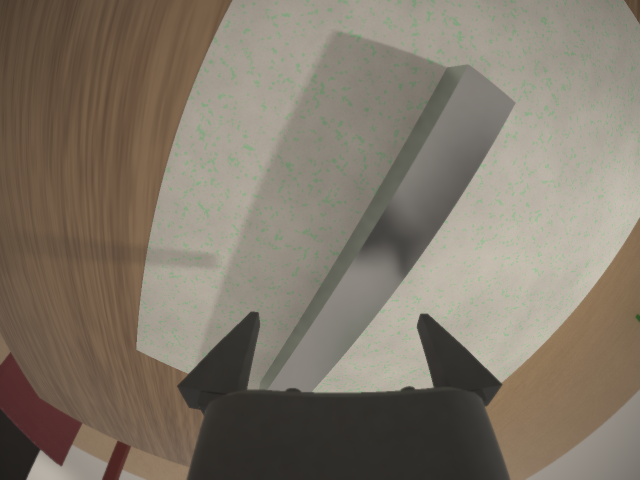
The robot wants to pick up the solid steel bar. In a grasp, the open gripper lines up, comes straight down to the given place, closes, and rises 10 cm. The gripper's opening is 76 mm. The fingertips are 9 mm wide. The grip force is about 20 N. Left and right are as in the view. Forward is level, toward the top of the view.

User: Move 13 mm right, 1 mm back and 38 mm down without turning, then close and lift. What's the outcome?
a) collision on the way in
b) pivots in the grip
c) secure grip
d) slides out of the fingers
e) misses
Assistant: b
